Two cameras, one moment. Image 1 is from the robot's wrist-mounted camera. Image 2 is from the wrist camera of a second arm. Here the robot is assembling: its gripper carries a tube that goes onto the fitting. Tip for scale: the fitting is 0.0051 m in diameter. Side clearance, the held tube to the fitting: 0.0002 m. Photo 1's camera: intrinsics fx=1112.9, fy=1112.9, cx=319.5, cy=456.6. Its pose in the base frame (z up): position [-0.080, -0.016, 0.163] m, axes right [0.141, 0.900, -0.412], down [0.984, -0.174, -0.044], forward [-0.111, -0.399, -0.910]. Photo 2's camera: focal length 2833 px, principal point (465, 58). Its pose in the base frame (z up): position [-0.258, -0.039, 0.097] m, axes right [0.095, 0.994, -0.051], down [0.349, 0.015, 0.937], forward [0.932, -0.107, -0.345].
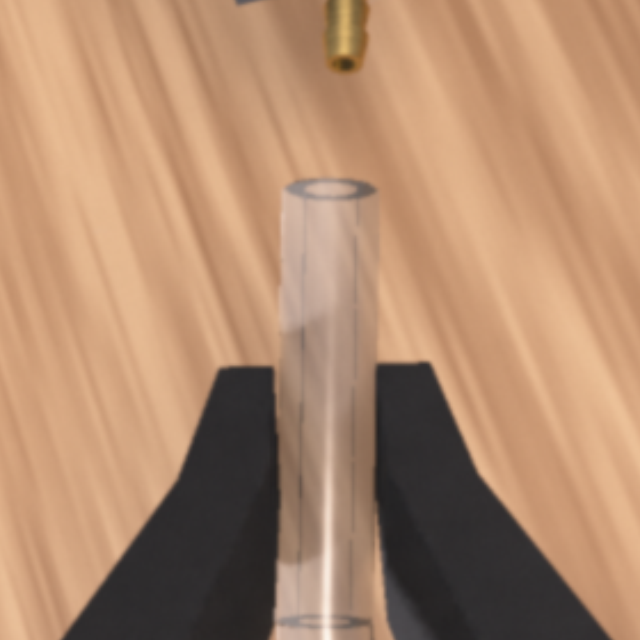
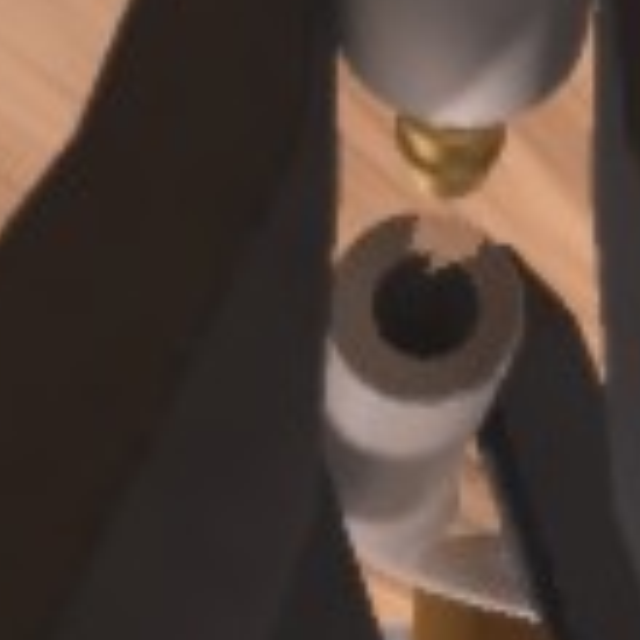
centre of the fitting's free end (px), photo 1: (344, 64)
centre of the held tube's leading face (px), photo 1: (331, 189)
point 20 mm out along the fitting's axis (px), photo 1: (337, 240)
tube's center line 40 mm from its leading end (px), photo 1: (325, 574)
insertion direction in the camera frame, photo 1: [0.04, -0.98, 0.19]
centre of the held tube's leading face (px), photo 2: (425, 306)
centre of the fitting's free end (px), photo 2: (448, 160)
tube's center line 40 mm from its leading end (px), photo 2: (379, 449)
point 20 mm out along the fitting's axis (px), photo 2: (434, 330)
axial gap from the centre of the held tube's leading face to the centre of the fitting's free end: 15 mm
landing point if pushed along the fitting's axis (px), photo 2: (435, 178)
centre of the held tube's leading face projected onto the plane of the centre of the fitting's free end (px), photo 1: (336, 60)
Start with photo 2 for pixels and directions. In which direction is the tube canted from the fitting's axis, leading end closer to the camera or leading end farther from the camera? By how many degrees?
closer, 10 deg
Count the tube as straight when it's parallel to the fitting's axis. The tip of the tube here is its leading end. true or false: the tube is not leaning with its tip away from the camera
true
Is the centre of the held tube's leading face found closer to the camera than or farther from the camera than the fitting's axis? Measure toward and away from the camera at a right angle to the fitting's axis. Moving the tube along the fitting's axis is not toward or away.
closer
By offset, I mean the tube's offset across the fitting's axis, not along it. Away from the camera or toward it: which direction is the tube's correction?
Away from the camera.
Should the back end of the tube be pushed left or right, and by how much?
Right, 3°
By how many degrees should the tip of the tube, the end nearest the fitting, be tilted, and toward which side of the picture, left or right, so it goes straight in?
3° to the left
